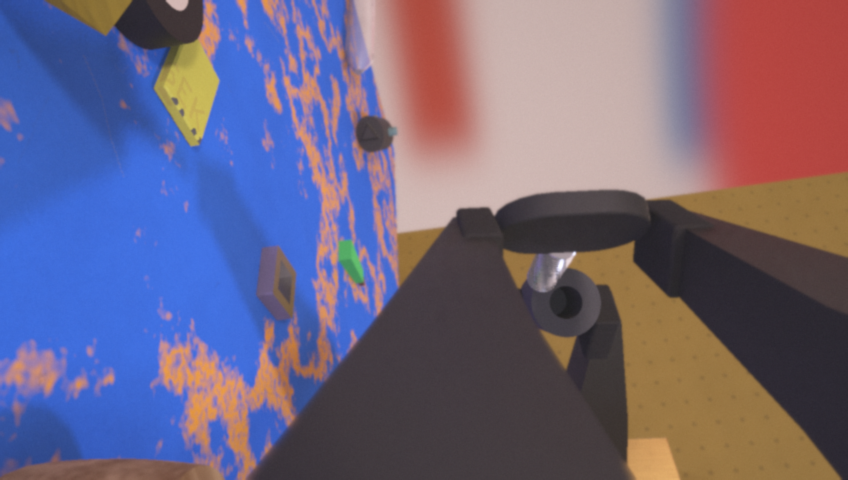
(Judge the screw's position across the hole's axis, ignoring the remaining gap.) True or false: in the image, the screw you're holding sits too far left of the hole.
True

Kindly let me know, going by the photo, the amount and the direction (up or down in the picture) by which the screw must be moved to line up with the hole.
Down, 6.3 mm

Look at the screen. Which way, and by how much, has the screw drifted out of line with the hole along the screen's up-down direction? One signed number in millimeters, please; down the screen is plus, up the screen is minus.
-6.3 mm

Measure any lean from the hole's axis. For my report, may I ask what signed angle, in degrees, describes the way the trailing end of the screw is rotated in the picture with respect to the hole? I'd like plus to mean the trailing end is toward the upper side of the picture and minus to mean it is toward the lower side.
+16°

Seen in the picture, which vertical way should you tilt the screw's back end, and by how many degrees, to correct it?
Down, 16°
